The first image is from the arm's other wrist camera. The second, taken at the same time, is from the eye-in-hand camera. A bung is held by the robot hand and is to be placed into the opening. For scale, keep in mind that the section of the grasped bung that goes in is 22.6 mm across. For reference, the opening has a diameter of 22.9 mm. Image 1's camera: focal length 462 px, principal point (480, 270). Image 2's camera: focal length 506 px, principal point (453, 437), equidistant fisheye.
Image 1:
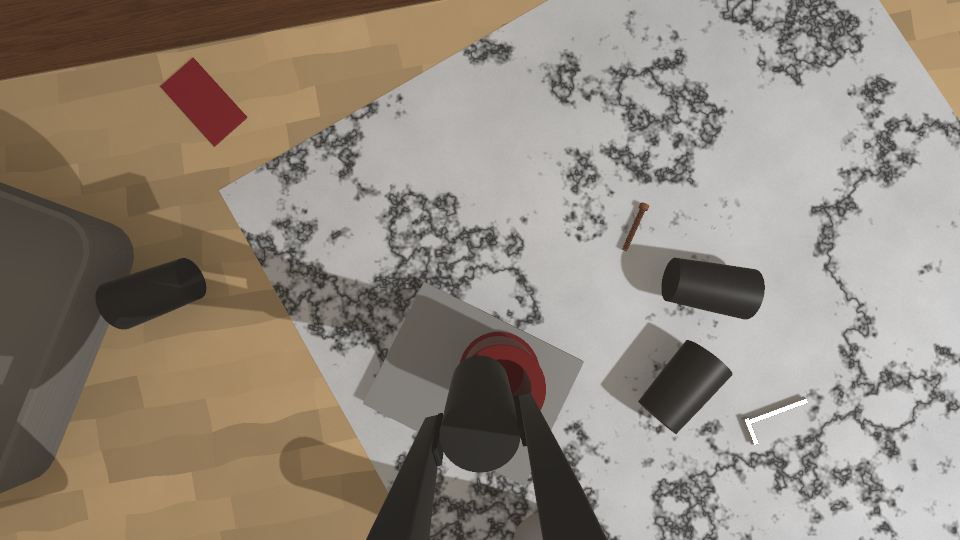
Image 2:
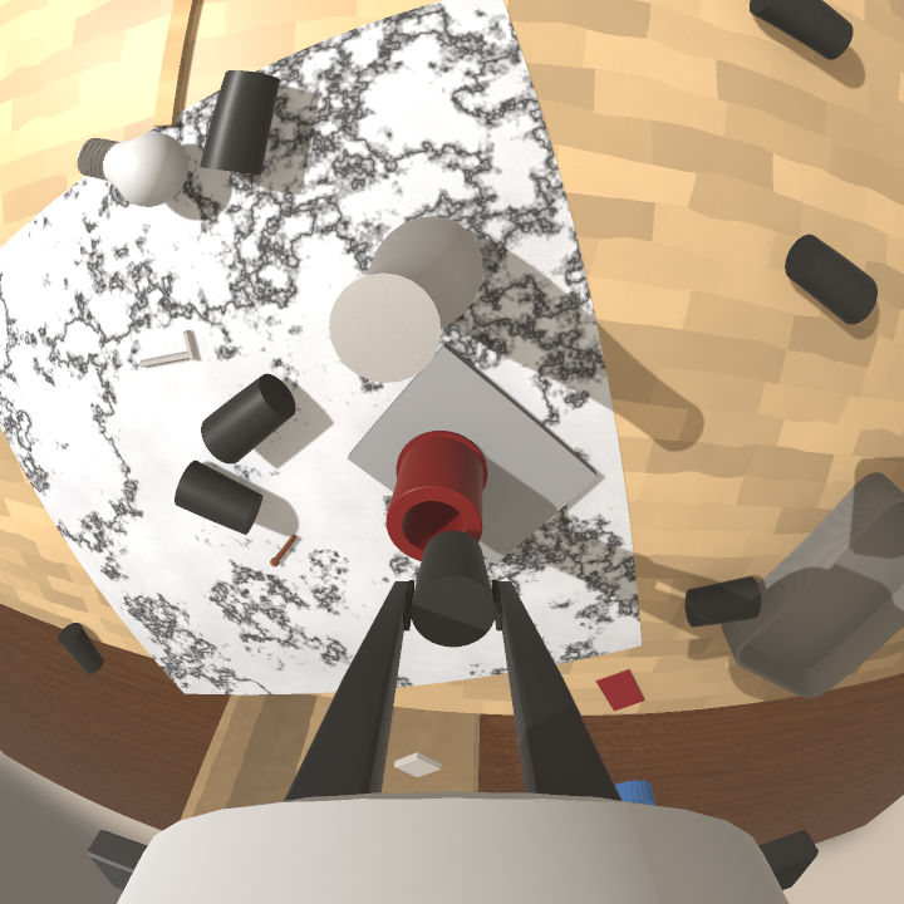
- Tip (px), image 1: (479, 381)
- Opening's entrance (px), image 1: (502, 388)
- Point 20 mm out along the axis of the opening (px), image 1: (504, 400)
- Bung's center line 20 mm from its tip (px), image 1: (479, 408)
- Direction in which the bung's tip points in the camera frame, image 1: [0.00, -0.20, 0.98]
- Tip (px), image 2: (453, 557)
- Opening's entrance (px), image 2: (433, 527)
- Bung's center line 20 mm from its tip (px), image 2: (453, 585)
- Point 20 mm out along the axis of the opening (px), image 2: (428, 564)
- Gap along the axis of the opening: 8.8 mm
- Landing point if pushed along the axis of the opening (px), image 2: (454, 542)
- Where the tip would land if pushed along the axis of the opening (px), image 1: (480, 377)
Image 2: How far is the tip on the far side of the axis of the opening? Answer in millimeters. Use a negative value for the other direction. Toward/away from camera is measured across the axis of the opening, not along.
5.6
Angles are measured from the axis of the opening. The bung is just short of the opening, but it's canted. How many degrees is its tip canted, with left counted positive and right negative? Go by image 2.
+2°
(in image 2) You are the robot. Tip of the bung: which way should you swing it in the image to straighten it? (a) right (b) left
a
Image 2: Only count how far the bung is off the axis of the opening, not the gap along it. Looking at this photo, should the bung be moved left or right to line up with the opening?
It should be moved left.
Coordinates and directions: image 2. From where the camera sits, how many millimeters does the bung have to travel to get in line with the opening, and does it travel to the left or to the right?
7.9 mm, to the left
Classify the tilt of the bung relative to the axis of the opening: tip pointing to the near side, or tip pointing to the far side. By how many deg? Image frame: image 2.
15° to the far side
